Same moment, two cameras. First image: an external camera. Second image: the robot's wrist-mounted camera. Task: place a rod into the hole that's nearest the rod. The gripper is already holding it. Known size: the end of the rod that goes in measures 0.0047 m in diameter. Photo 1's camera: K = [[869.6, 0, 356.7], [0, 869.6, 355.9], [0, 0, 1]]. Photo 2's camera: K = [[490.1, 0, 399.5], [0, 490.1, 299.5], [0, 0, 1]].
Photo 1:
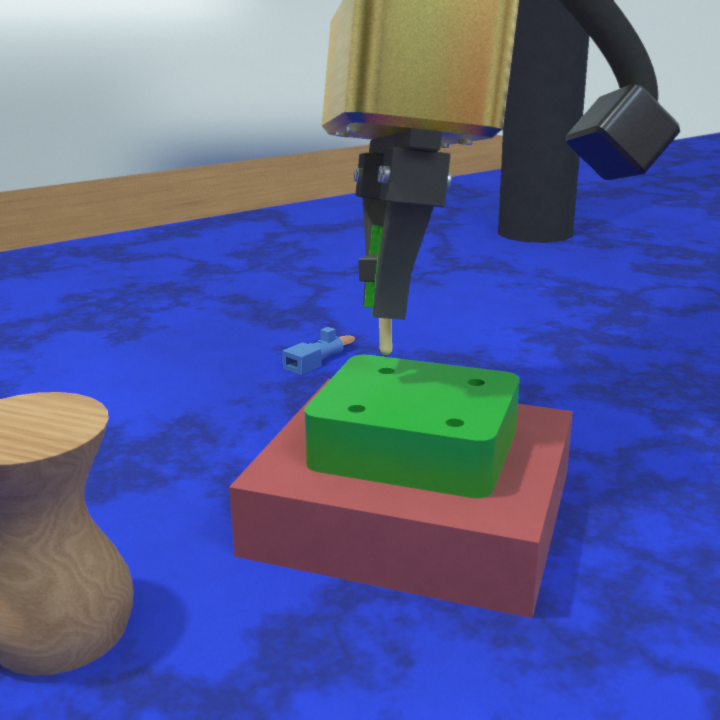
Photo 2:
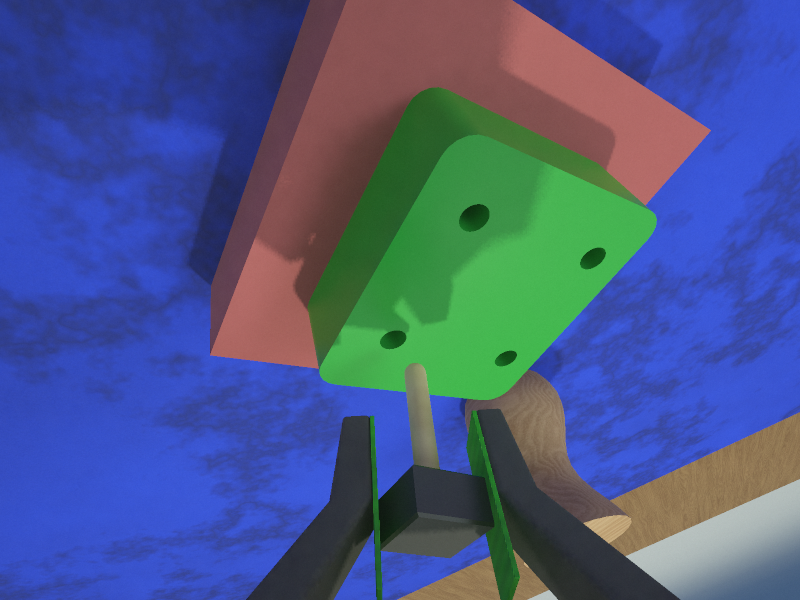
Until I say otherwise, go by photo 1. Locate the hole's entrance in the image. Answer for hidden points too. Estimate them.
(386, 370)

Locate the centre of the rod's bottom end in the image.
(386, 354)

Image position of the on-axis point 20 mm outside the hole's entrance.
(386, 321)

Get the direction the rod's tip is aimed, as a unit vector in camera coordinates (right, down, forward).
[0.03, 0.98, 0.21]

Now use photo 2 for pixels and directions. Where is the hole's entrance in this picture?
(393, 339)

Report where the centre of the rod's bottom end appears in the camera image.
(414, 365)

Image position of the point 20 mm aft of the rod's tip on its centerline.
(424, 447)

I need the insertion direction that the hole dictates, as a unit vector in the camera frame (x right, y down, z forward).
[-0.26, -0.67, 0.69]

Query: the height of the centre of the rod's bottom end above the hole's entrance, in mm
7.8 mm

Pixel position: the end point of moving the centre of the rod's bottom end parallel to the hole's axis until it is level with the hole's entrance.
(404, 339)

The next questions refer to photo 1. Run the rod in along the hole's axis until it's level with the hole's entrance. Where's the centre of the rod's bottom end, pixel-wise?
(386, 373)

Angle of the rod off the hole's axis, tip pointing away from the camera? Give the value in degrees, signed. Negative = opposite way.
-10

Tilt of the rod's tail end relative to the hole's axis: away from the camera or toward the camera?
Away

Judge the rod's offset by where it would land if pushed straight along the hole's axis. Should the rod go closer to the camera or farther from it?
Farther

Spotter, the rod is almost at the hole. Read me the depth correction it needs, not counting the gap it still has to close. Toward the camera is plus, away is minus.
-2.8 mm

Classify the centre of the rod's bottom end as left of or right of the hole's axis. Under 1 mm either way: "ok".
ok
